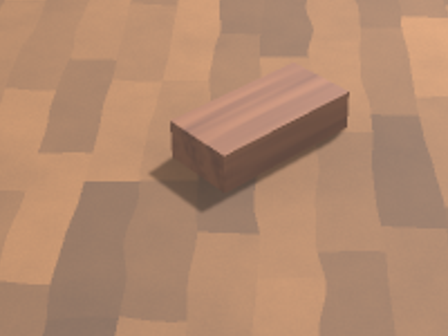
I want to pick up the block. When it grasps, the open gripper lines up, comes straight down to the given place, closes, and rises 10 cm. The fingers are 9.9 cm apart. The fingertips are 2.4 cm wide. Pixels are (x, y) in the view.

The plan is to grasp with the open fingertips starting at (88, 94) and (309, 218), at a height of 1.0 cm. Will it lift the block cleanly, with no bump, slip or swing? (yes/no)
yes
